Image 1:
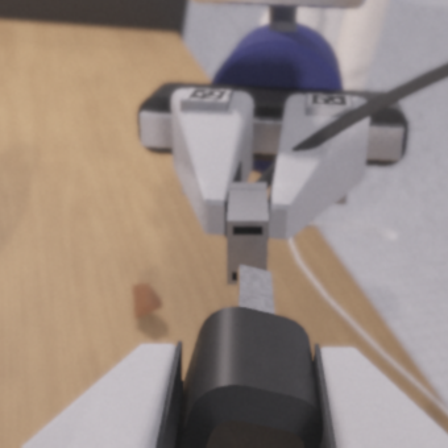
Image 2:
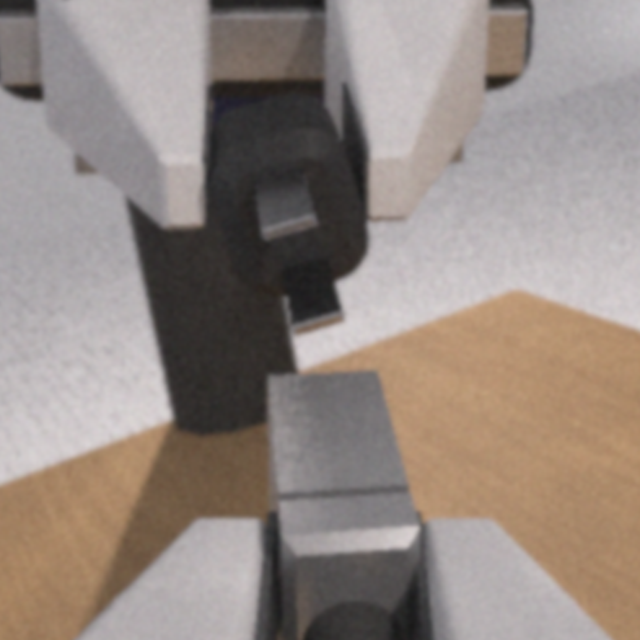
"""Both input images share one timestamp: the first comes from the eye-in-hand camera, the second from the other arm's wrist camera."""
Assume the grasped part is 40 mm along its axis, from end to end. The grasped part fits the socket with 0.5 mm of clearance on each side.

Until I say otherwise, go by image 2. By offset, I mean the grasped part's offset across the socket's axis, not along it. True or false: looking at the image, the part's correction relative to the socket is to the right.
False
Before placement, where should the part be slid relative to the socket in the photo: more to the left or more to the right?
It should be slid more to the left.
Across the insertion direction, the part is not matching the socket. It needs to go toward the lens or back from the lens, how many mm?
Back from the lens, 6 mm.
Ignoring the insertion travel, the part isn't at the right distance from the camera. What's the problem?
It's too close to the camera.
